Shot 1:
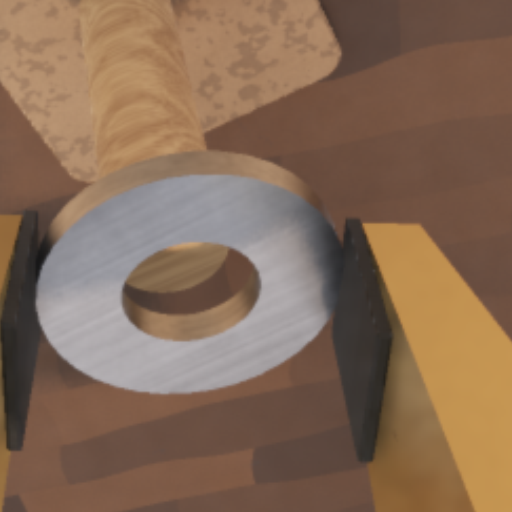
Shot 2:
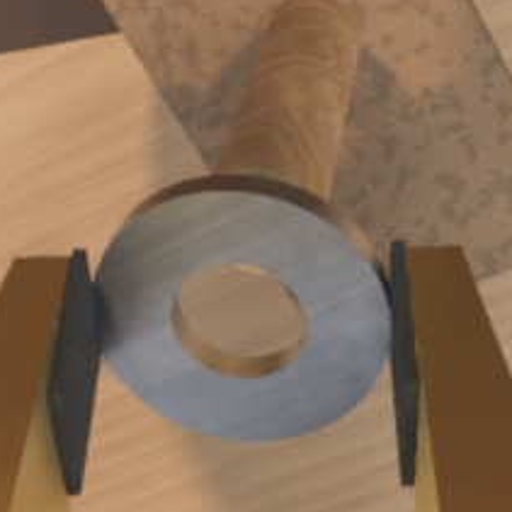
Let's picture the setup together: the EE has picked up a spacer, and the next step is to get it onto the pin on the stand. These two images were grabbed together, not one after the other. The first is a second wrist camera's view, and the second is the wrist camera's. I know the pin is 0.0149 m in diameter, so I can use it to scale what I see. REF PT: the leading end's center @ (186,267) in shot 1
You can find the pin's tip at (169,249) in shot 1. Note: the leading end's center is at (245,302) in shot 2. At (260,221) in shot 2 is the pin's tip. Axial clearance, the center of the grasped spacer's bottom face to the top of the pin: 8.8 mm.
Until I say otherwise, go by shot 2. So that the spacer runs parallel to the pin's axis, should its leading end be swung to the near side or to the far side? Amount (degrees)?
0.0°

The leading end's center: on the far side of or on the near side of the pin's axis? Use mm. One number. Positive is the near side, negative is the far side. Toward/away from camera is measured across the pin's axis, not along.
-6

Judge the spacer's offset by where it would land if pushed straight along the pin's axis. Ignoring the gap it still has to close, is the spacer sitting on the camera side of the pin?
No
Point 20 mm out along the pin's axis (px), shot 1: (192,375)
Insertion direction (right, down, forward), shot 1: [-0.08, -0.65, 0.75]
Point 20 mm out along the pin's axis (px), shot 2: (232,319)
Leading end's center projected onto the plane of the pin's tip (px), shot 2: (256,260)
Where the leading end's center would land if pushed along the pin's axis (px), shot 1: (175,216)
